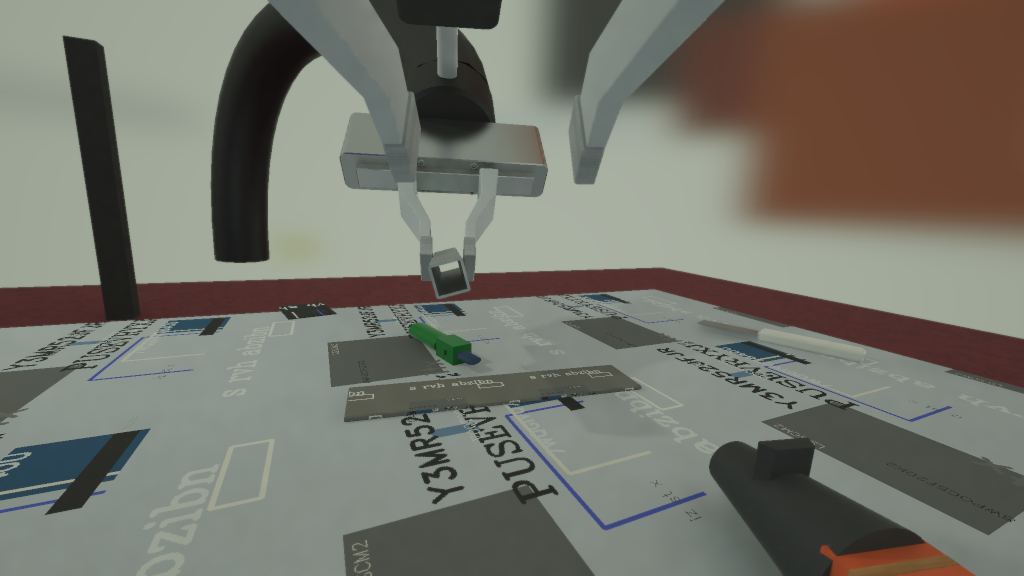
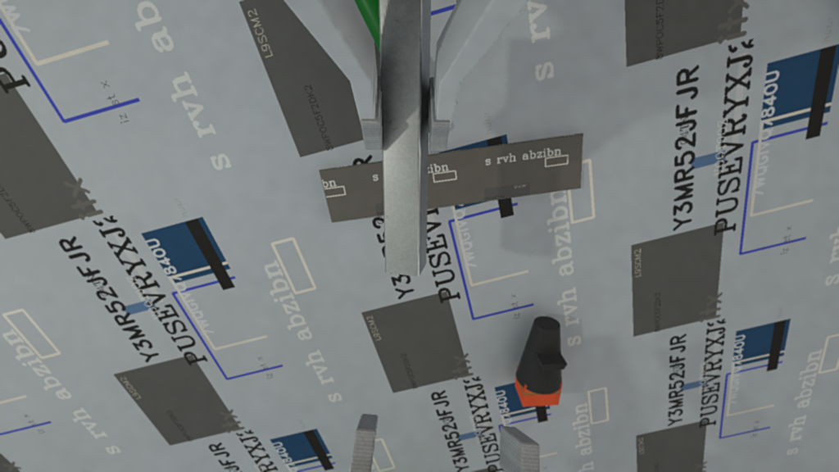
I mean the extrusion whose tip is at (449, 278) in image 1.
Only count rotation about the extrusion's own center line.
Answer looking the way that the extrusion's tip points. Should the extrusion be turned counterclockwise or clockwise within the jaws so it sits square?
counterclockwise
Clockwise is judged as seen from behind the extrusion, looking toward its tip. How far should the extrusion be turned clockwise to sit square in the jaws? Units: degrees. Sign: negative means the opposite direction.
-16
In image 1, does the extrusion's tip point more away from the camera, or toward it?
toward
